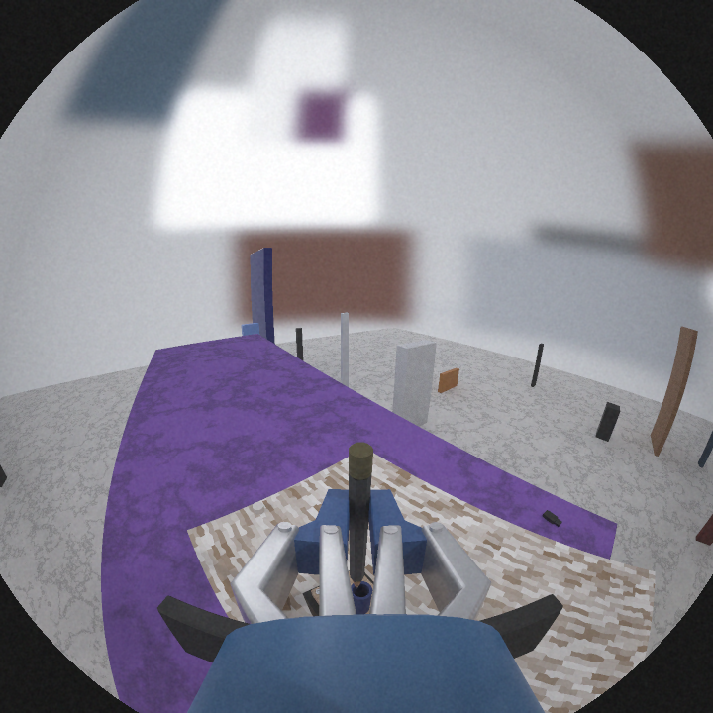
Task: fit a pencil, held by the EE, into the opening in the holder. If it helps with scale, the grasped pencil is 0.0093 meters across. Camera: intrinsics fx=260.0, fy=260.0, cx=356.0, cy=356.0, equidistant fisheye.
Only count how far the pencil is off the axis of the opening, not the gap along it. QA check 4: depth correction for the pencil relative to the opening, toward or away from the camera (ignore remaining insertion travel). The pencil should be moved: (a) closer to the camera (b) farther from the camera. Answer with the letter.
b

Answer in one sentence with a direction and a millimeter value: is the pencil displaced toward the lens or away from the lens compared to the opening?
It is displaced 1.9 mm toward the lens.

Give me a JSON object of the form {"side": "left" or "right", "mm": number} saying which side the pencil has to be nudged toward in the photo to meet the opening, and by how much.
{"side": "right", "mm": 3.1}
